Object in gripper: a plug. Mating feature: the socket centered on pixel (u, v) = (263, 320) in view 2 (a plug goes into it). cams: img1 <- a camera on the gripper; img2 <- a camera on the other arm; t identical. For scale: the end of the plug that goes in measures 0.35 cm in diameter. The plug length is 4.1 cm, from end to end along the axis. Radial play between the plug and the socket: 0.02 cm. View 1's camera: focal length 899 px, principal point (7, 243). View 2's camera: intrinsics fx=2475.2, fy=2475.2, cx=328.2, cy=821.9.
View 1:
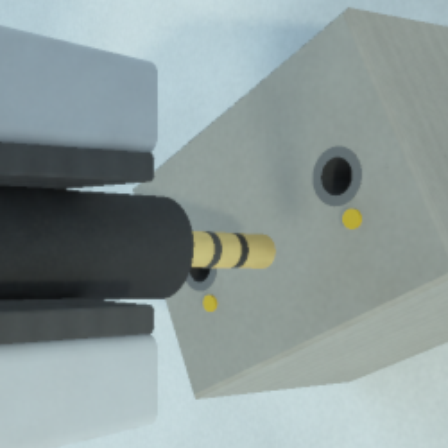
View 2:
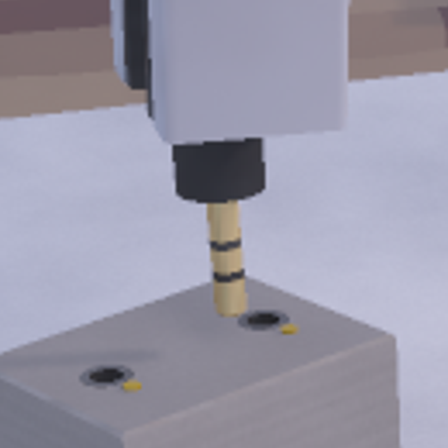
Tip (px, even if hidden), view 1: (266, 251)
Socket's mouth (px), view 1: (336, 176)
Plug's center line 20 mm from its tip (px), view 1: (107, 246)
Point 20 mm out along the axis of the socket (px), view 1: (182, 168)
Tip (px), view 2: (231, 313)
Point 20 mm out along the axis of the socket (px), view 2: (251, 148)
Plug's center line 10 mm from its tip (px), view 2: (224, 225)
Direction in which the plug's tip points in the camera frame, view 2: [0.06, 0.85, 0.52]
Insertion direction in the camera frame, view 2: [0.05, 0.84, 0.55]
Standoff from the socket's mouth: 4.4 mm
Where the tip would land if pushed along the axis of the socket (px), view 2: (234, 350)
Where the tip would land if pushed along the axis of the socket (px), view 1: (296, 251)

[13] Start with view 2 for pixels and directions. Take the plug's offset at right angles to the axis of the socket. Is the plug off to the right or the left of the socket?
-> It's off to the left.

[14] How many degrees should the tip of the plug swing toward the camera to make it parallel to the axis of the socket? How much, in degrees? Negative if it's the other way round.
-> -2

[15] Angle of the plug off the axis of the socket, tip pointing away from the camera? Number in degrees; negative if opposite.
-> -2

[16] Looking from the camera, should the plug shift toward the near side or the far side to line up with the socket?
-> Far side

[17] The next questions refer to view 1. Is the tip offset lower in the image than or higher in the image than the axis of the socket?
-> Lower

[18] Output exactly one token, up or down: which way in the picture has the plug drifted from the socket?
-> down
